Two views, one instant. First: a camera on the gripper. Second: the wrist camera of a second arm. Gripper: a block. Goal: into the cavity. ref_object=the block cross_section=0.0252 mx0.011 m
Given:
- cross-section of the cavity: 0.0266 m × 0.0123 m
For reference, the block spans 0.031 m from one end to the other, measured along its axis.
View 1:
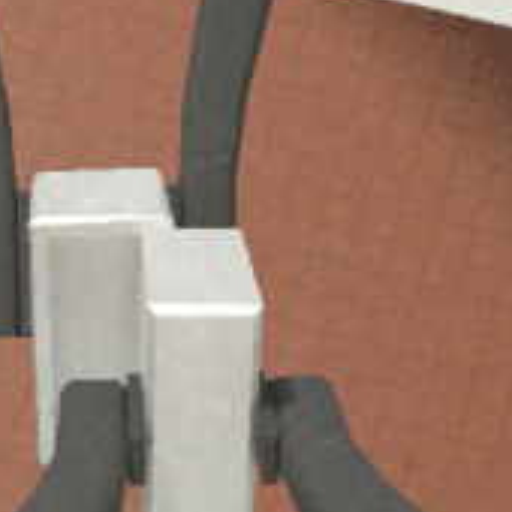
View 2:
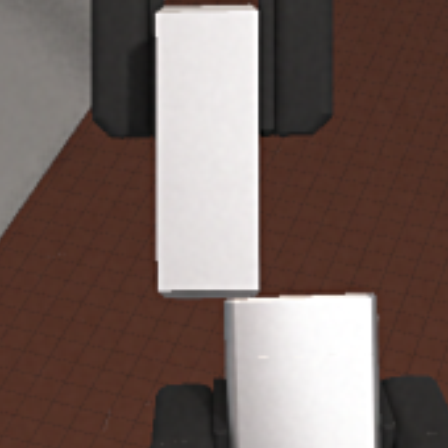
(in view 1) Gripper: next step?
Shift the block 9.7 mm left. Then guide it straight in.
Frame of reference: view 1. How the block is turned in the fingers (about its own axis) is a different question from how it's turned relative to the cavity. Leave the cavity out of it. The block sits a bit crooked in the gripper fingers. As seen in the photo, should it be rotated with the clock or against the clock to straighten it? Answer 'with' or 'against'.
against
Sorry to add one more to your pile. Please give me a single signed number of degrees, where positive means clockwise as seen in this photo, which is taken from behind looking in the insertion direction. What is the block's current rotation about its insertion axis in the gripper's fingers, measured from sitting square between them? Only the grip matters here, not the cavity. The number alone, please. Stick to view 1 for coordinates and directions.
2
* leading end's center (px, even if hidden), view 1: (186, 333)
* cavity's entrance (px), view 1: (103, 346)
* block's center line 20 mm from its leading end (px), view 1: (195, 391)
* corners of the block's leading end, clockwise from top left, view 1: (148, 233), (231, 233), (223, 428), (144, 427)
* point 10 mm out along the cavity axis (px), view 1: (106, 375)
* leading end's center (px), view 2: (212, 297)
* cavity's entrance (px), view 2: (293, 298)
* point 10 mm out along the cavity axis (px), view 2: (290, 213)
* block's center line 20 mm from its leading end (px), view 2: (211, 125)
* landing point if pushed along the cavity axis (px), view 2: (212, 301)
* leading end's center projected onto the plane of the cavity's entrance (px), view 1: (186, 331)
